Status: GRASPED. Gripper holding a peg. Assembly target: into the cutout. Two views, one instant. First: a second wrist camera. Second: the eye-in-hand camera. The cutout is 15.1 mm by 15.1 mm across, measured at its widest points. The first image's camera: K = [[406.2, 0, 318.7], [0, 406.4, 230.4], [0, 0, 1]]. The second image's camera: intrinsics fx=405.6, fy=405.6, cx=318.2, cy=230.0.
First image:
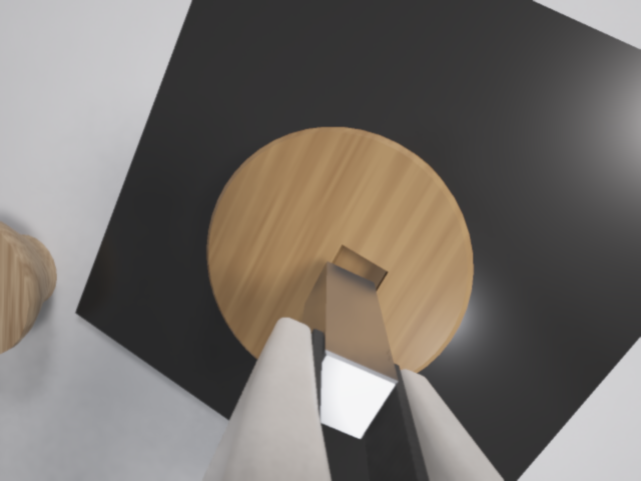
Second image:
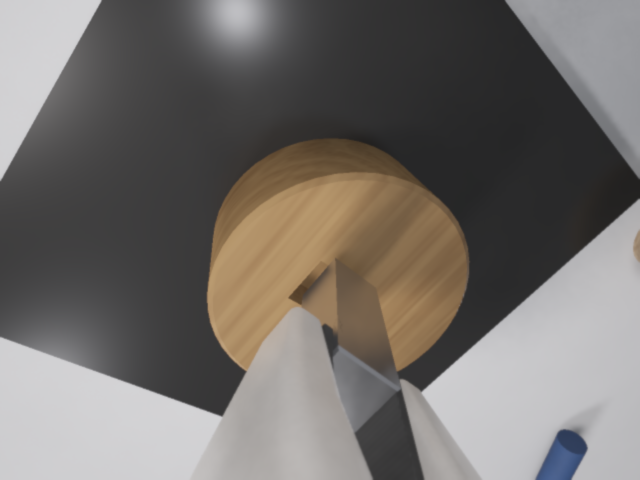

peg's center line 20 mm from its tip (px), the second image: [341, 328]
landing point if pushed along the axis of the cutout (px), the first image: [341, 288]
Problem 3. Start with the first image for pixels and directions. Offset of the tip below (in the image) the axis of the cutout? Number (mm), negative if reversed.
3
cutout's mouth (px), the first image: [352, 279]
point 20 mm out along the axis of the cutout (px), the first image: [337, 303]
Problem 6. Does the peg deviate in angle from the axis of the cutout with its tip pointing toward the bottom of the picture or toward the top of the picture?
up
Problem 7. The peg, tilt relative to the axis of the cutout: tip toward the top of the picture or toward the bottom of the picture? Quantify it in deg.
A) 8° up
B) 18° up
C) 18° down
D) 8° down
A
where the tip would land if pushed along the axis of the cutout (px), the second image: [336, 283]
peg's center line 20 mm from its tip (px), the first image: [340, 330]
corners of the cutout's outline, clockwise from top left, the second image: [321, 260], [359, 285], [326, 319], [287, 297]
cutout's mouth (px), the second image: [324, 291]
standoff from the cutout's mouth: 3 mm
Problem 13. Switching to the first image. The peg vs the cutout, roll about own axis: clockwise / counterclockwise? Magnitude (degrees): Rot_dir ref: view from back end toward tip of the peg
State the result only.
1° counterclockwise
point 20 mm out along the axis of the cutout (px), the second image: [339, 339]
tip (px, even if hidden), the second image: [339, 290]
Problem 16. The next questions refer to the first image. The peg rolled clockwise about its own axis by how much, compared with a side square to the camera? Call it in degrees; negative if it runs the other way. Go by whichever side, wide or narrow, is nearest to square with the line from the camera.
29
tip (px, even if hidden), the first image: [338, 292]
